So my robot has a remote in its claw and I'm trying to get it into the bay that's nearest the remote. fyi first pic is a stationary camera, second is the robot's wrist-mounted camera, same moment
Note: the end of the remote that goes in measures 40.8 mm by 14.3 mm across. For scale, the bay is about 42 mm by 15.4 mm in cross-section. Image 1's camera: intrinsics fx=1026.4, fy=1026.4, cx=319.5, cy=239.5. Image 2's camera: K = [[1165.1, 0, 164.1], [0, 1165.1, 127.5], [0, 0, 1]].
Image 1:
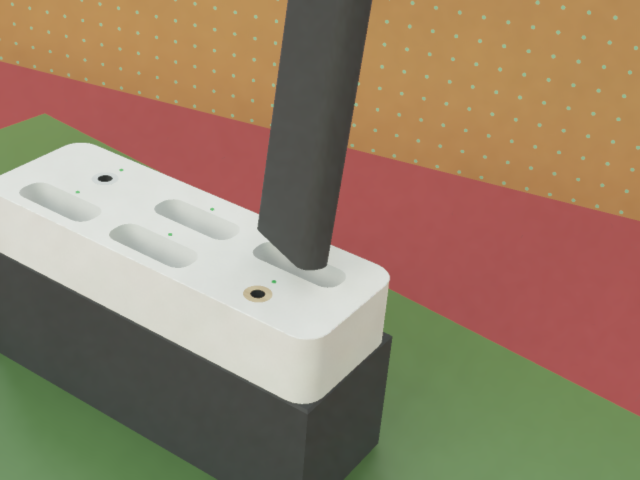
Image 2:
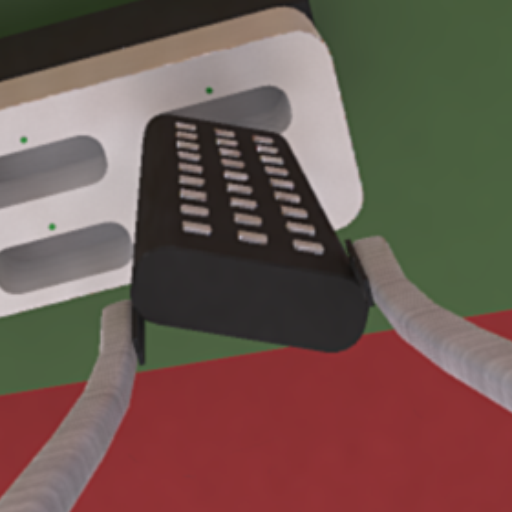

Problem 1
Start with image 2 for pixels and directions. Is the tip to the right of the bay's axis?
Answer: no
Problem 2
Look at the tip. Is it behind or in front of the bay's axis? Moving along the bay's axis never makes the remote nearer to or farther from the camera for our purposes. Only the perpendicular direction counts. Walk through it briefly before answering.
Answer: Image 2: tip at (216, 147), bay at (218, 124)
Image 1: tip at (291, 246), bay at (298, 264)
Let g be the gap along the axis, d the offset away from image 2's camera, and s the offset to the right in image 2
s ≈ -2.0 mm
In image 2 it looks 6.0 mm out along the axis: 0.32 g + 0.95 d + 0.01 s = 6.0
In image 1 it looks 6.7 mm out along the axis: 0.83 g - 0.45 d - 0.32 s = 6.7
Solving: g = 9.1 mm, d = 3.3 mm
So: behind
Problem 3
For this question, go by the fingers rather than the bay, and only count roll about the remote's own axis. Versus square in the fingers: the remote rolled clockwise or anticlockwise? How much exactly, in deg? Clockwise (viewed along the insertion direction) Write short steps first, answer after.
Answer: Across its tip, its midline runs from (145, 135) to (287, 159)
Square in the fingers, that would run from (146, 166) to (286, 128)
So it's rolled about 25° clockwise
So: 25 degrees clockwise
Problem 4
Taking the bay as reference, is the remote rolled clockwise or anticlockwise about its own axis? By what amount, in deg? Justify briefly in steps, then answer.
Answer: Across its tip, its midline runs from (145, 135) to (287, 159)
Matched to the bay, that would run from (146, 166) to (286, 128)
So it's rolled about 25° clockwise
So: 25 degrees clockwise
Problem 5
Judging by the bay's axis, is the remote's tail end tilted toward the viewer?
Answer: yes
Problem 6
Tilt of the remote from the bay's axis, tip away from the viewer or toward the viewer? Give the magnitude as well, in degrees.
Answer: 7 degrees away
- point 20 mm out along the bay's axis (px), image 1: (301, 222)
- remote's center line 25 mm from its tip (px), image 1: (299, 190)
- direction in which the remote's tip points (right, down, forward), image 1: [-0.15, 0.89, 0.44]
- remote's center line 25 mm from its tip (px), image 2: (220, 167)
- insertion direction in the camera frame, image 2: [-0.03, -0.31, 0.95]
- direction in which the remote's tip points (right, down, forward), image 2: [0.00, -0.19, 0.98]
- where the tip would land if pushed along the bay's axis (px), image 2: (214, 137)
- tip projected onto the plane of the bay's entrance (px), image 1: (290, 265)
